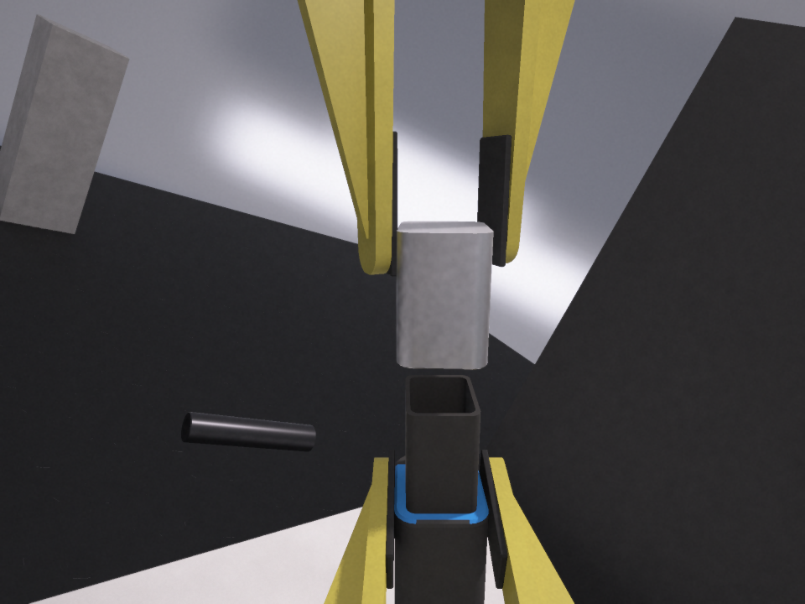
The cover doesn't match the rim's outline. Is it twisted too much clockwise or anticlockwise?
clockwise

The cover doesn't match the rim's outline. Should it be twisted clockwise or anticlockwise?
anticlockwise

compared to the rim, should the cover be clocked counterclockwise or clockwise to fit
counterclockwise

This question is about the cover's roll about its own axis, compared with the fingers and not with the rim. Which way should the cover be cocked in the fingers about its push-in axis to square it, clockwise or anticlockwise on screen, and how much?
anticlockwise, 27°

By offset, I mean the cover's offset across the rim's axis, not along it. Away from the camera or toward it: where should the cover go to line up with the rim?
Toward it

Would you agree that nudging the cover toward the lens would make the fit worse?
No
